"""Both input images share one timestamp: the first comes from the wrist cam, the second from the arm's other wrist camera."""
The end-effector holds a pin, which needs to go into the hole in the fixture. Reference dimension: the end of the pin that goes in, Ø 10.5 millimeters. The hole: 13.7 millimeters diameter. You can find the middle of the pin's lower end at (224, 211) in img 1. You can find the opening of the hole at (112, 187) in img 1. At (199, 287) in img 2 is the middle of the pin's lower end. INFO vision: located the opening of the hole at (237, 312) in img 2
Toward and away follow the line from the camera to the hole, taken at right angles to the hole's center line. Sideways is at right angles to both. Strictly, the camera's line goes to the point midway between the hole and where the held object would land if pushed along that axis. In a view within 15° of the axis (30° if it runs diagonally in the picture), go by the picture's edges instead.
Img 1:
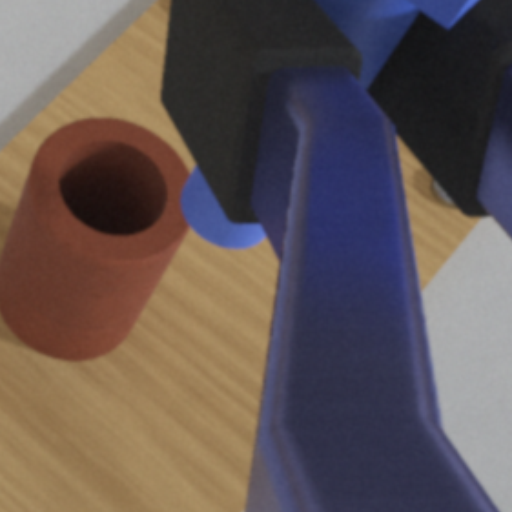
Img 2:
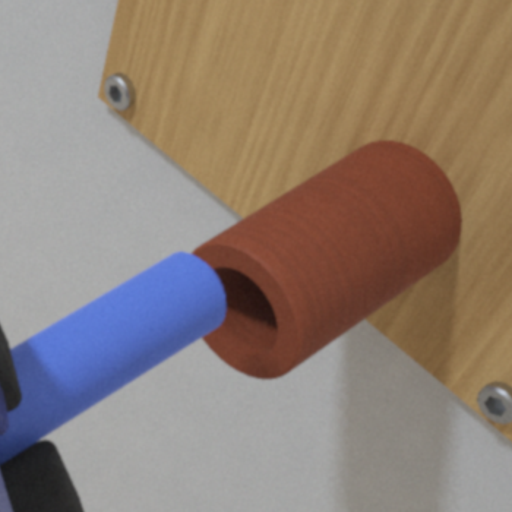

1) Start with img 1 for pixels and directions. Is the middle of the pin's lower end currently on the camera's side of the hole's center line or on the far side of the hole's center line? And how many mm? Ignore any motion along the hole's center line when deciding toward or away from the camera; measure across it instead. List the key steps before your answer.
Img 1: leading end at (224, 211), hole at (112, 187)
Img 2: leading end at (199, 287), hole at (237, 312)
Let g be the gap along the axis, d the offset away from img 1's camera, and s the offset to the right in img 1
s ≈ 12.7 mm
In img 1 it looks 2.7 mm out along the axis: 0.5 g + 0.86 d - 0.06 s = 2.7
In img 2 it looks 2.1 mm out along the axis: 0.79 g + 0.35 d - 0.49 s = 2.1
Solving: g = 11.8 mm, d = -2.8 mm
Final answer: Camera's side, 2.8 mm
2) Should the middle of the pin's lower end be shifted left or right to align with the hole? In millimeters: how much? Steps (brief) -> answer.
Leading end at (224, 211), hole at (112, 187)
Gap along the axis ≈ 11.7 mm
Pushed straight in, it lands at (198, 253)
Its miss has a component of 107.1 px right
Scale that way ≈ 8.4 px/mm
Offset = 107.1 / 8.4 = 12.7 mm
Final answer: Left, 12.7 mm
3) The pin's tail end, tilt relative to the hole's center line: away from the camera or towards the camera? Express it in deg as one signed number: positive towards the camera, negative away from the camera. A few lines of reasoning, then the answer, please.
Leading end at (224, 211)
30 mm back along its center line: (306, 75)
If it were straight, that would be at (304, 79)
The difference has a component of 4.6 px away from the camera
At about 8.06 px/mm, that's 4.6 / 8.06 = 0.6 mm
Its tail end leans asin(0.6 / 30) = 1° that way, so its leading end points towards the camera
Final answer: -1
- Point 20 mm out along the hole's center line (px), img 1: (147, 108)
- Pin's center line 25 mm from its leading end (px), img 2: (43, 382)
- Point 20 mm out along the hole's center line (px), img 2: (131, 382)
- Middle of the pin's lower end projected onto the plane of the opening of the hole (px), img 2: (264, 246)
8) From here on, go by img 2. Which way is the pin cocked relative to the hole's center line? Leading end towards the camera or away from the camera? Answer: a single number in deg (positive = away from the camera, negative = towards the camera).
-1
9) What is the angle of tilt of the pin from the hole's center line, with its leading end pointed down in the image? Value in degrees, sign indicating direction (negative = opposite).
+1
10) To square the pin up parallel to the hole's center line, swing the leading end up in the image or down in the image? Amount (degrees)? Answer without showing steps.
Up, 1°
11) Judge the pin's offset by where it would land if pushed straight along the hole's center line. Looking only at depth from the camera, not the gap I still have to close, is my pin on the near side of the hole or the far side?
It's on the near side.
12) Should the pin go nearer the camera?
No
